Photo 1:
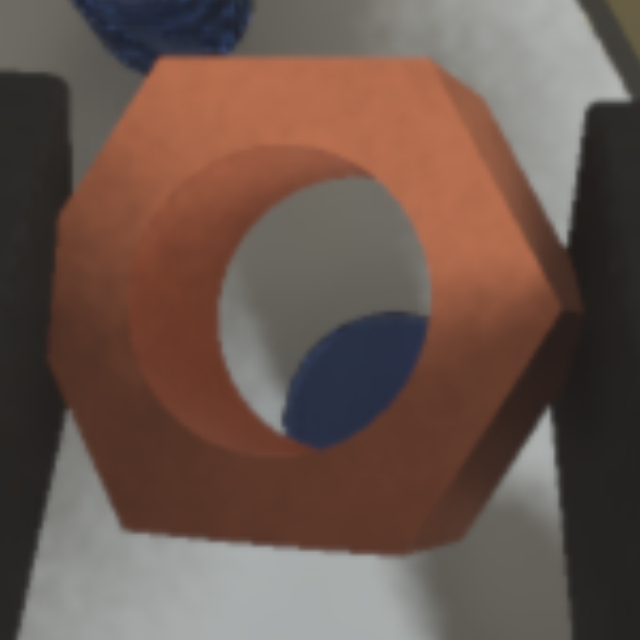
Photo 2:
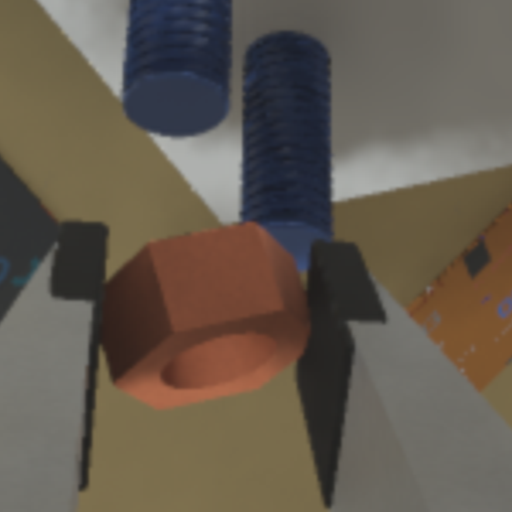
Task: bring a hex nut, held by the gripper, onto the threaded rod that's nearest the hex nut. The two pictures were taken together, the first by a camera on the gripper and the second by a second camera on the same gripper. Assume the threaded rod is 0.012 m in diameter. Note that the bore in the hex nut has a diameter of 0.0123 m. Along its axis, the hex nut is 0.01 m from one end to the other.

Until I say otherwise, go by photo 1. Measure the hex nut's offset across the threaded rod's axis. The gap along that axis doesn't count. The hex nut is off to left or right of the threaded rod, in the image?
Left
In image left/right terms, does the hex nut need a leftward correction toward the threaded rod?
No
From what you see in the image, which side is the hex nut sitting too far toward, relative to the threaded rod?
The left
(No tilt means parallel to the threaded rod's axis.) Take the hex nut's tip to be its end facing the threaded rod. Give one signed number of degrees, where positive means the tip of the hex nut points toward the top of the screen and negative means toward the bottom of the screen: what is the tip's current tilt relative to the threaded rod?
-2
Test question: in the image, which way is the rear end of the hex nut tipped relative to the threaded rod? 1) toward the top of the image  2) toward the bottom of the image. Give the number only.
1
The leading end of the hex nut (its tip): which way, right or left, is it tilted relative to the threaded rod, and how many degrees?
Right, 18°
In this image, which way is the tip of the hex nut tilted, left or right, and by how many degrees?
Right, 18 degrees
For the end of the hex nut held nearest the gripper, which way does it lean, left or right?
left
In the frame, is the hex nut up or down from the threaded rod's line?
It's up from the line in the frame.
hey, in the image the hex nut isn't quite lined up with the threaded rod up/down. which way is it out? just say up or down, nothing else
up
